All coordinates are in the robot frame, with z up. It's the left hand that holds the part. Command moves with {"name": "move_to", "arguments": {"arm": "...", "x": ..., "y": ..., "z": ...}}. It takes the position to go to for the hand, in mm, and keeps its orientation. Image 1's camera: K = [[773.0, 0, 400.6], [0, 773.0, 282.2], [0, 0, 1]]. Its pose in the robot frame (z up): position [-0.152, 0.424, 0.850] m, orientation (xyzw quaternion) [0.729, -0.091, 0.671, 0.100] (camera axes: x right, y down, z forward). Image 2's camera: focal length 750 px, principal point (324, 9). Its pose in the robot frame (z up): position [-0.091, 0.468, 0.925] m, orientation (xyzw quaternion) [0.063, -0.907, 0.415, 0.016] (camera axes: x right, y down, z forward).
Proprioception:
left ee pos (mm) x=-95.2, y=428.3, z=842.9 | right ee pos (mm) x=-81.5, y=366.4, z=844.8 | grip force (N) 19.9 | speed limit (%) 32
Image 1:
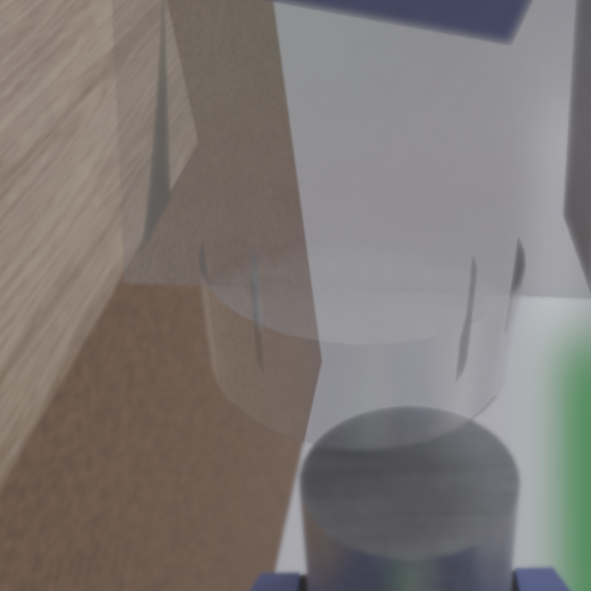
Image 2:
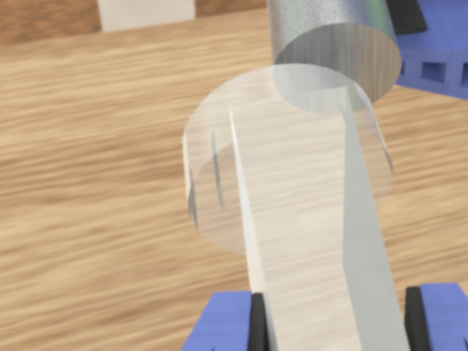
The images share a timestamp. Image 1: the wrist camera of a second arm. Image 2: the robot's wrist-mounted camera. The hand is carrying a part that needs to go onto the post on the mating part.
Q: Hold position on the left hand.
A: {"name": "move_to", "arguments": {"arm": "left", "x": -95.2, "y": 428.3, "z": 842.9}}
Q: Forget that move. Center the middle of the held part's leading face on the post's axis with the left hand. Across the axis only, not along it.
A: {"name": "move_to", "arguments": {"arm": "left", "x": -103.8, "y": 426.4, "z": 847.9}}
